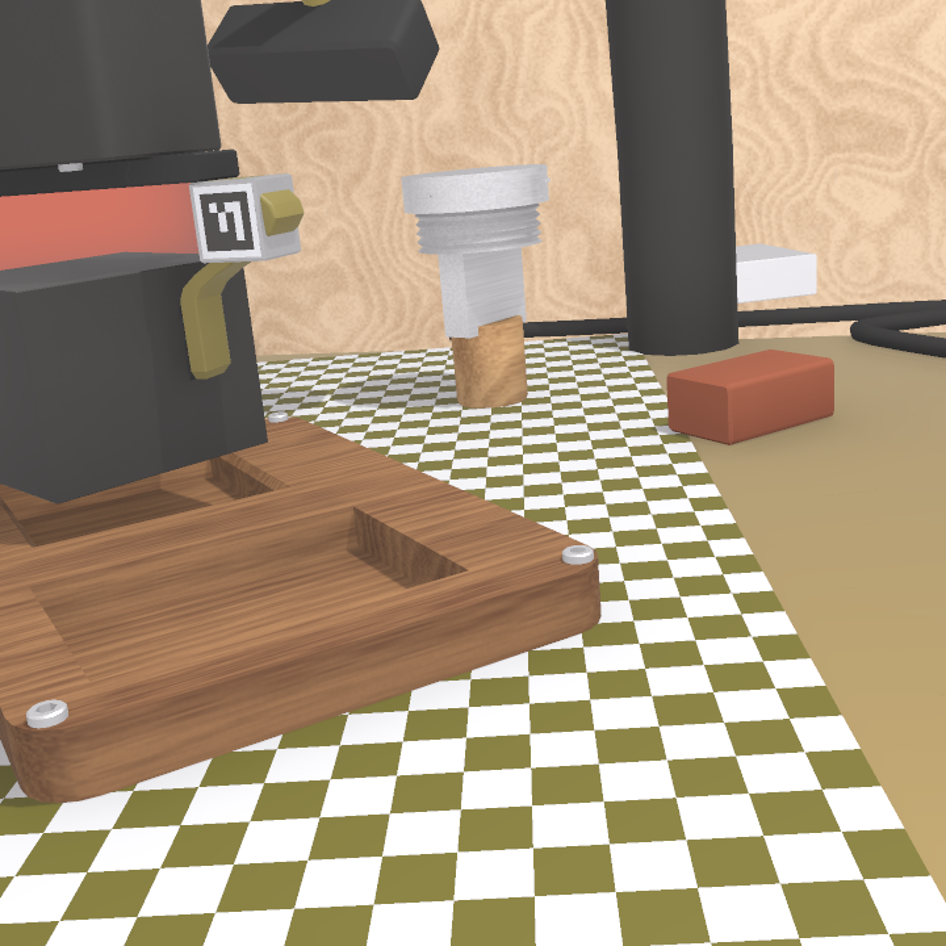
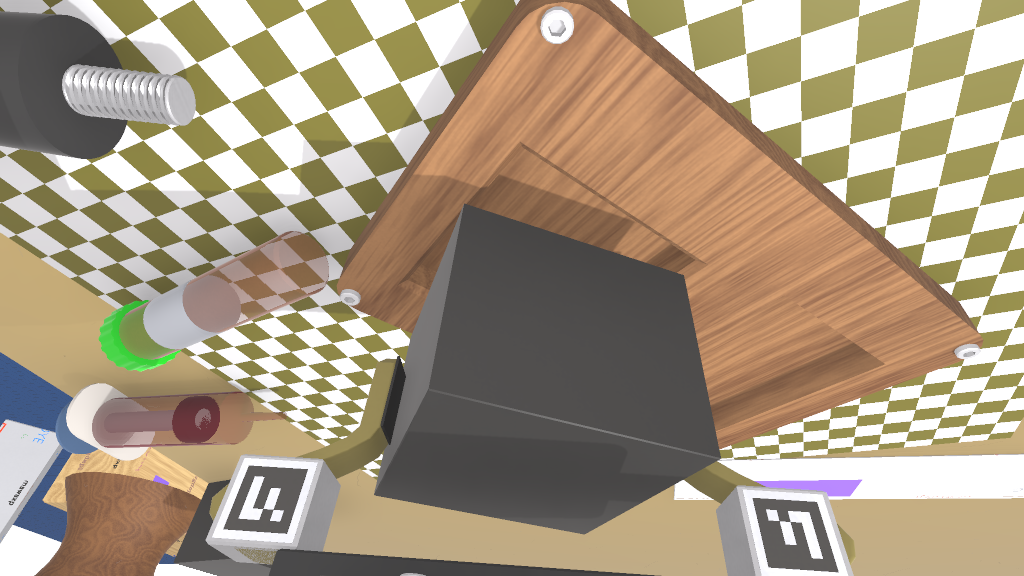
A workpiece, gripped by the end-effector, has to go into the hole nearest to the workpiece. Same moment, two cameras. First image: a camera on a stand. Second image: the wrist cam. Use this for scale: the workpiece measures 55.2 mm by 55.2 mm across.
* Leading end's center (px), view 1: [111, 455]
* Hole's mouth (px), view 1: [133, 487]
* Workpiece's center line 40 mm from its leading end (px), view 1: [82, 293]
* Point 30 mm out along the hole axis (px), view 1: [113, 369]
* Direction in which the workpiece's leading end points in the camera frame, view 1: [0.08, 0.96, 0.28]
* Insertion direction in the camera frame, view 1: [0.08, 0.96, 0.28]
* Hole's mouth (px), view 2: [544, 275]
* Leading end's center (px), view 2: [533, 308]
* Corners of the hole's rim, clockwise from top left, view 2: [521, 152], [696, 265], [559, 356], [406, 285]
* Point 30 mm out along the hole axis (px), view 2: [541, 370]
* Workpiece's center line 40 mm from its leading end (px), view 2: [526, 453]
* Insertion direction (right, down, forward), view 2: [0.07, -0.76, 0.65]
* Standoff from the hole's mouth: 9 mm
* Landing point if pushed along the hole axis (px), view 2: [535, 283]
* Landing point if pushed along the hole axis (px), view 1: [117, 490]
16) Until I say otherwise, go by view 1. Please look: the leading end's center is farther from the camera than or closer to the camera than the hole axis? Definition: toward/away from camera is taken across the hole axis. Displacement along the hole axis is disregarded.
Closer
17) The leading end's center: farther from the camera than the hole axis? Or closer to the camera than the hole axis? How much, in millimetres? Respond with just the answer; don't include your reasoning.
Closer, 1 mm
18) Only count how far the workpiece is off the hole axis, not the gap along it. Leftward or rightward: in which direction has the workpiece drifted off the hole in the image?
Leftward
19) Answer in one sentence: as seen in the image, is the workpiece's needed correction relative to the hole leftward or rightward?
Its needed correction is rightward.
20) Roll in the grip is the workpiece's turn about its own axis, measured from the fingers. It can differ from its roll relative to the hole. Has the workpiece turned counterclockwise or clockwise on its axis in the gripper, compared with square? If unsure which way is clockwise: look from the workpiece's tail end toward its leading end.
Clockwise
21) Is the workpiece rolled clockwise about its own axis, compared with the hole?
No
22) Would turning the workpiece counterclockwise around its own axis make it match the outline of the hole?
No
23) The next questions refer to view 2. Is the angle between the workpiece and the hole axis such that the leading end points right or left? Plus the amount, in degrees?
0°
